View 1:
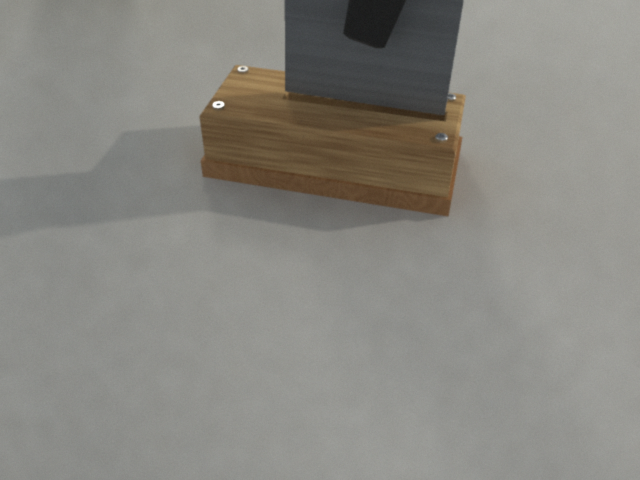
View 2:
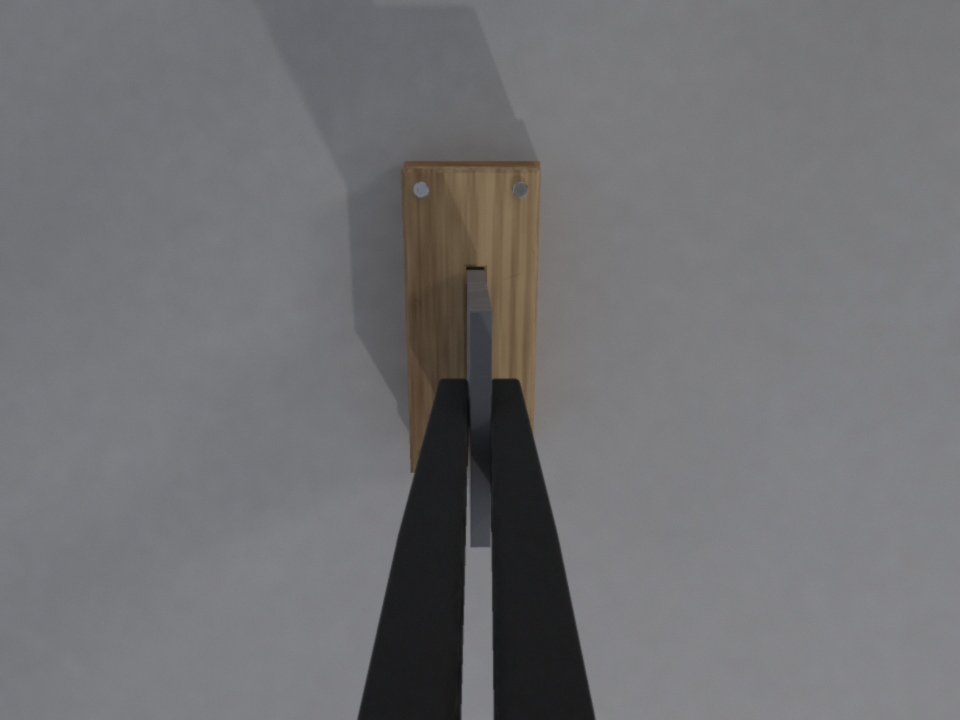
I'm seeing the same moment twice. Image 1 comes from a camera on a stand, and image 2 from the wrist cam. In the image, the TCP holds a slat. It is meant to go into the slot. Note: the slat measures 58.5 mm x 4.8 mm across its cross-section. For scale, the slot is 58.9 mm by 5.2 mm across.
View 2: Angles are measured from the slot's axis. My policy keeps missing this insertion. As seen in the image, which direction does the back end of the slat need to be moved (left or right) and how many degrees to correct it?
Left, 2 degrees
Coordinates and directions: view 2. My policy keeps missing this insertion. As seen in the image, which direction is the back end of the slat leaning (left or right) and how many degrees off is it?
Right, 2 degrees
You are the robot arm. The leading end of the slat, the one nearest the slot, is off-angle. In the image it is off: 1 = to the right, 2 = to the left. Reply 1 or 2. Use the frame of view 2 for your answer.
2
